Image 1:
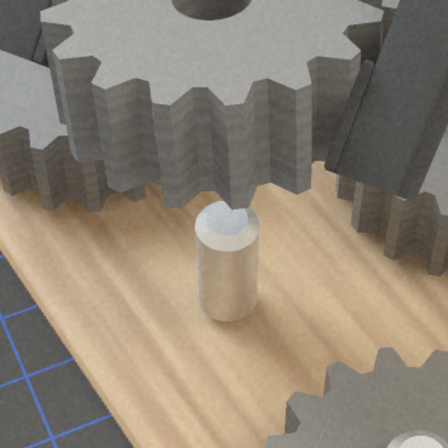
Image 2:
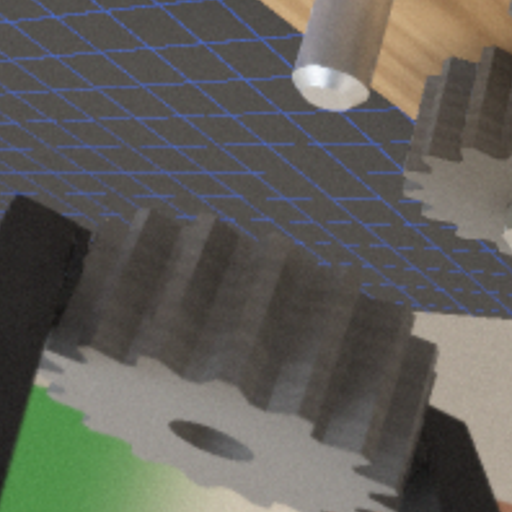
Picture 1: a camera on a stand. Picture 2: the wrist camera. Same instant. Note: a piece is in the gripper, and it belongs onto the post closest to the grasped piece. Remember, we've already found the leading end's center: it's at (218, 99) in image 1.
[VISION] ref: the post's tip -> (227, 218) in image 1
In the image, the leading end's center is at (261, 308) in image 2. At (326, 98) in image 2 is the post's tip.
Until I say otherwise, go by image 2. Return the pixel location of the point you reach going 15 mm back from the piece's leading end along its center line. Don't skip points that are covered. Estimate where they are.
(221, 413)

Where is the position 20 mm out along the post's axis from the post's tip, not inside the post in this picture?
(290, 227)

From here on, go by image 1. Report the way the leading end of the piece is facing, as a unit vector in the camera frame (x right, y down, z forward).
[0.05, 0.67, 0.74]

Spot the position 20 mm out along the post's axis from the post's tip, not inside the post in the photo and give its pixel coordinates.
(226, 142)

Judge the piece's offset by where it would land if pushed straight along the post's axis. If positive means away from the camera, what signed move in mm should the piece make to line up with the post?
+1.4 mm

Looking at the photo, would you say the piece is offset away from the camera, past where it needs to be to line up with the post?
No

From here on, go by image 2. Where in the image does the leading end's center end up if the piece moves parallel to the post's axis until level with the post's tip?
(319, 101)

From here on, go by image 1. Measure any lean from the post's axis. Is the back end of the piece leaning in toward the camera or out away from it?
away

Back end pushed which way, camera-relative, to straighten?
Toward the camera.

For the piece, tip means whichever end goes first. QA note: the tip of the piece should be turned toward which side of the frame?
Left

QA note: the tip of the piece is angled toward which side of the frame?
Right

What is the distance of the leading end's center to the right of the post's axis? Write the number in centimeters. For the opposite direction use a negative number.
-0.12

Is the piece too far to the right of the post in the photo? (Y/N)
N

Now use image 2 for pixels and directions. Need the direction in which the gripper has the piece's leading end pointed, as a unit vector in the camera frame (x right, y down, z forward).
[0.35, -0.79, 0.51]

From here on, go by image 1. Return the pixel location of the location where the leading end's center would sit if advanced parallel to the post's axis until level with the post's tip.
(220, 225)

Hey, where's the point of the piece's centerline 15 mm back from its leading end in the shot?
(213, 18)

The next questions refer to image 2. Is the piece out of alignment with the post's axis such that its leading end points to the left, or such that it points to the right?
right

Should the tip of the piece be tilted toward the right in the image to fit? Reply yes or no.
no
